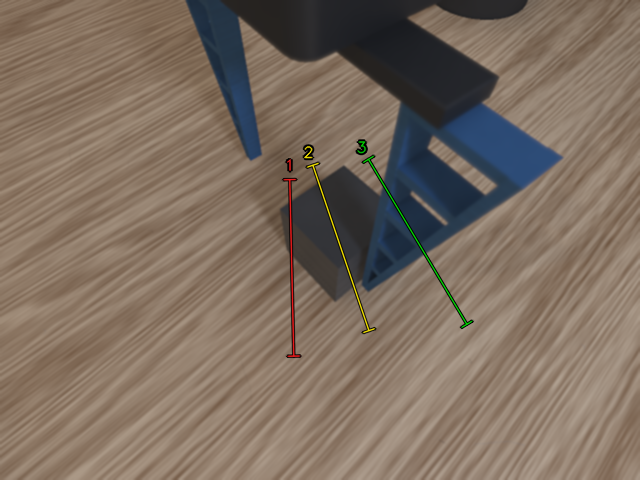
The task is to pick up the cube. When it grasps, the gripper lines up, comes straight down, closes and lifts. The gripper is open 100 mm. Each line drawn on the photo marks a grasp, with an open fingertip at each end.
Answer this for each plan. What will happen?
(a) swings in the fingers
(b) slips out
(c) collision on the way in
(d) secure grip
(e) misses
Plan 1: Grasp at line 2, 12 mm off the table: d
